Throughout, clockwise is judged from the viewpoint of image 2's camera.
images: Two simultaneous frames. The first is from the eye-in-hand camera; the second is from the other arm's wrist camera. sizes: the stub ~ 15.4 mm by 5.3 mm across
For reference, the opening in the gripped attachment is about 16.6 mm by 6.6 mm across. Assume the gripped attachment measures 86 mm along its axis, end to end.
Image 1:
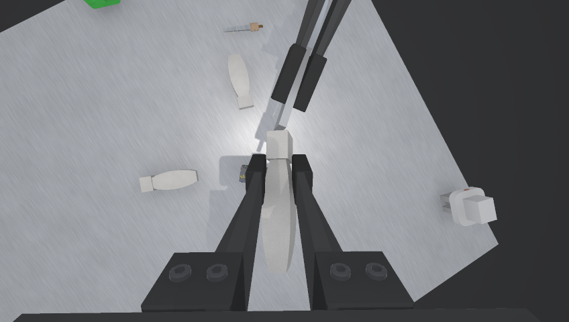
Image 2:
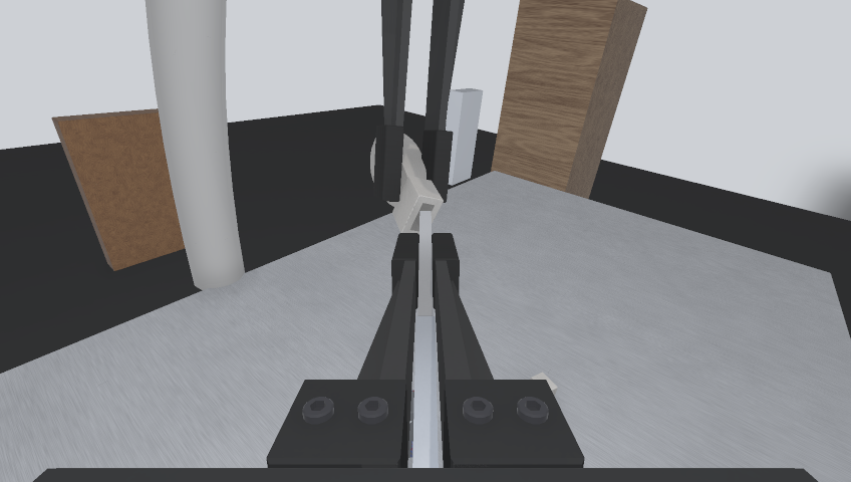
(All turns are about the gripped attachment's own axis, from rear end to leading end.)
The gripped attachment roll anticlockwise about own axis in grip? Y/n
No
